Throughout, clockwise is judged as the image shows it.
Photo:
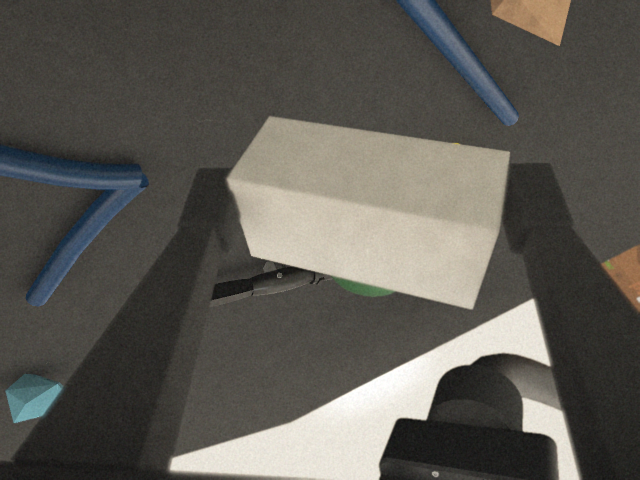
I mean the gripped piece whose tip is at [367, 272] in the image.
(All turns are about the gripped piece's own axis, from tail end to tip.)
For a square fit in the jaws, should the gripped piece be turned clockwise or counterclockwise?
counterclockwise
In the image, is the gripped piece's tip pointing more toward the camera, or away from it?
away
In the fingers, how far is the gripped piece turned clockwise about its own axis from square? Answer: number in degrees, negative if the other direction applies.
16
